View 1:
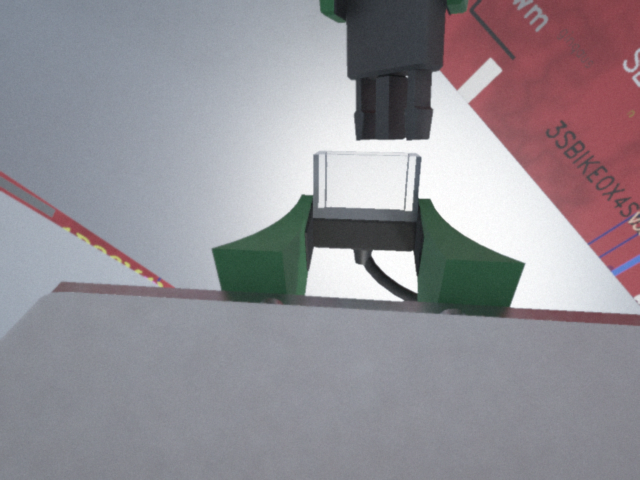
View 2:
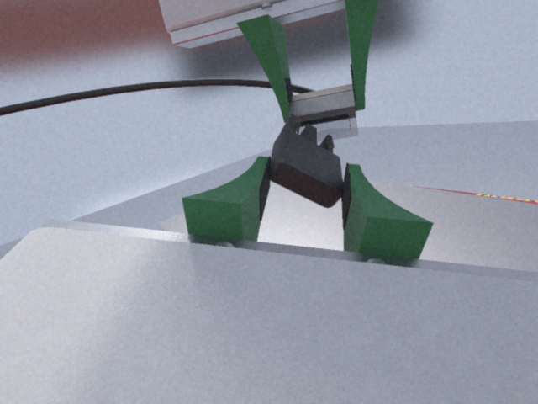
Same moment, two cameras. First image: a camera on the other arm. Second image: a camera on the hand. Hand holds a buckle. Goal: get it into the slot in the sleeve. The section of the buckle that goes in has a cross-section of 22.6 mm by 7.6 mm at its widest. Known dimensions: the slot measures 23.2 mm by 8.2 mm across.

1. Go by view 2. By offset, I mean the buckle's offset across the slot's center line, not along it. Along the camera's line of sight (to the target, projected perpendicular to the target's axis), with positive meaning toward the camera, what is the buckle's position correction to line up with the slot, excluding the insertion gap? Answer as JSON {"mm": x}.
{"mm": 1}
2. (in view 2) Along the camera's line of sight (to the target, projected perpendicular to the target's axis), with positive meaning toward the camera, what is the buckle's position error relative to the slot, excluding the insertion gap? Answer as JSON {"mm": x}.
{"mm": -1}
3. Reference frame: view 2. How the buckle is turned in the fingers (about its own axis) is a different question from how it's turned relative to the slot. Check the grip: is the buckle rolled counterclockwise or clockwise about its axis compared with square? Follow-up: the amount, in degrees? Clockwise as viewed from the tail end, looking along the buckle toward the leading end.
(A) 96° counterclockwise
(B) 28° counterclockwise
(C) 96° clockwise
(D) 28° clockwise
D
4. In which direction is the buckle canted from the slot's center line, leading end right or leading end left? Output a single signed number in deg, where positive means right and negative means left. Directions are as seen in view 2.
-3
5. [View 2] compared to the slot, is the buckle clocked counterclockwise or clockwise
clockwise
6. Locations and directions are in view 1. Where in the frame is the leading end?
(390, 140)
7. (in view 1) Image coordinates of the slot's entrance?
(367, 153)
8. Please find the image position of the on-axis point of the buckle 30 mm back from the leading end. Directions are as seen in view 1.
(392, 19)
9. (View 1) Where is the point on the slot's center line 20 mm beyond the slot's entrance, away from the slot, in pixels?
(370, 77)
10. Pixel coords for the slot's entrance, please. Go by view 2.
(322, 126)
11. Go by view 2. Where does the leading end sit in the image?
(307, 132)
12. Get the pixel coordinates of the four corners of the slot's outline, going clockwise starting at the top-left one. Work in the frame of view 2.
(294, 122), (348, 113), (351, 131), (298, 139)
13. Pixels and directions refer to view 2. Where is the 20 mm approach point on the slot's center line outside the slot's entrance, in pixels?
(321, 150)
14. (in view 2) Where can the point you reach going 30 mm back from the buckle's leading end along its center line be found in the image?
(306, 171)
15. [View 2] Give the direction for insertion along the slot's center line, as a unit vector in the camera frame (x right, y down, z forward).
[0.14, -0.62, 0.77]
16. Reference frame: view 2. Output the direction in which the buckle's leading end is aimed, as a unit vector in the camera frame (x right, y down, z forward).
[0.09, -0.63, 0.77]
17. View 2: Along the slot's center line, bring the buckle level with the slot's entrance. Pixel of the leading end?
(307, 128)
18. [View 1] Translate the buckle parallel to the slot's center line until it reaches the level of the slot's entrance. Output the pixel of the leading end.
(390, 154)
